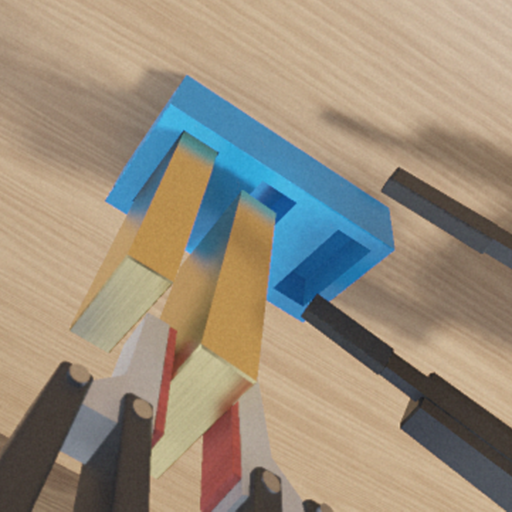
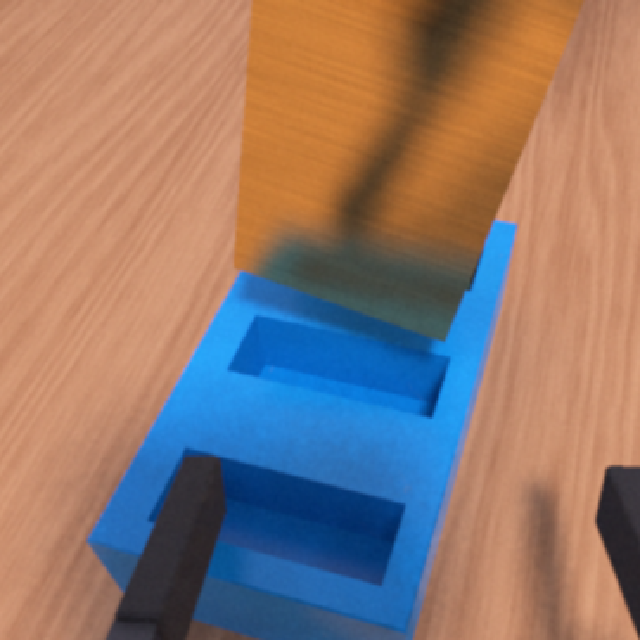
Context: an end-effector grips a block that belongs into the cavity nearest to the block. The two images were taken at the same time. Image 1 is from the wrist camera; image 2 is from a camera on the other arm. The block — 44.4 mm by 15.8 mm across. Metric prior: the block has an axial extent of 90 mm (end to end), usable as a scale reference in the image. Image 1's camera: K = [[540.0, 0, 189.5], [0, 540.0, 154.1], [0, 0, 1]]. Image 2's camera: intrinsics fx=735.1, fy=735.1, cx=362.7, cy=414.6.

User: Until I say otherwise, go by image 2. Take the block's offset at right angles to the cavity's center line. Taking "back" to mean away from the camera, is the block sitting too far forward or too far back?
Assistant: too far back

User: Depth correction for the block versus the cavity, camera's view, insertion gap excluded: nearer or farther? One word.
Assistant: nearer

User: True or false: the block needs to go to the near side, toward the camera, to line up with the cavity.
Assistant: True

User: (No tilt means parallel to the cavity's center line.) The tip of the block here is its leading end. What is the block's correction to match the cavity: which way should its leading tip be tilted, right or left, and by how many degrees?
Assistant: Right, 12 degrees

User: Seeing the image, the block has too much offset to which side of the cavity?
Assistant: The right

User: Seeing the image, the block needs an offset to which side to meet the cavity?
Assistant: The left
